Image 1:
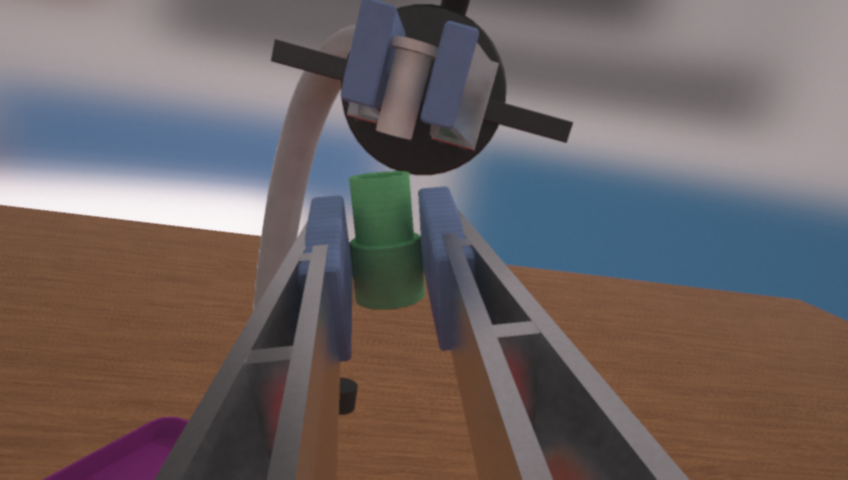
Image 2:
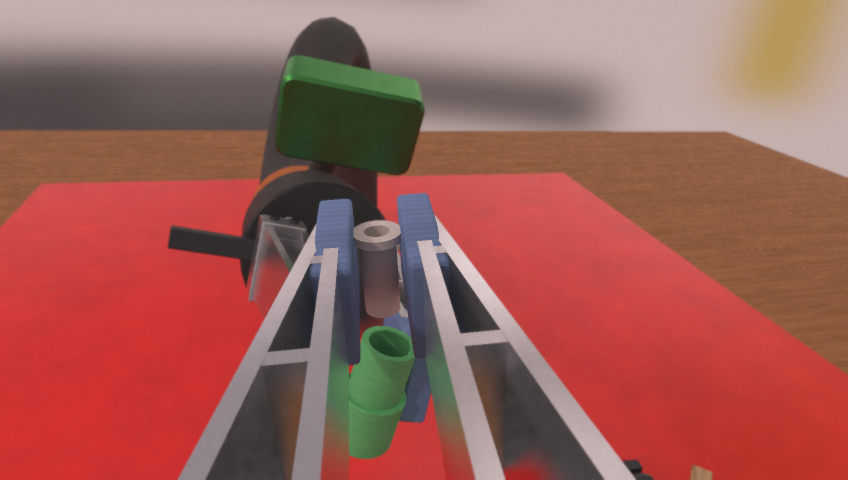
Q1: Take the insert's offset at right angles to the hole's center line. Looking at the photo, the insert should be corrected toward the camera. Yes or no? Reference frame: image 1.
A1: No

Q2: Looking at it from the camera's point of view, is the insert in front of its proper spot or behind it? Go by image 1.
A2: front

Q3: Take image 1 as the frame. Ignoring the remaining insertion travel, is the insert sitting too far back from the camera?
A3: No.

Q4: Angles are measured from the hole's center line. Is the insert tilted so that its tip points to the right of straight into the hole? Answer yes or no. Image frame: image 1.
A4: no

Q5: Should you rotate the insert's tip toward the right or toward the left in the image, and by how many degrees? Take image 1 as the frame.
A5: Toward the right, 19°

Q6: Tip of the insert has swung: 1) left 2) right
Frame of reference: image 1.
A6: 1

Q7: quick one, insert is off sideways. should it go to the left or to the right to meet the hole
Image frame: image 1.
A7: to the left

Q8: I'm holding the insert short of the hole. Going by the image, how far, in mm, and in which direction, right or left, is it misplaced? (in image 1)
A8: 4.0 mm, right
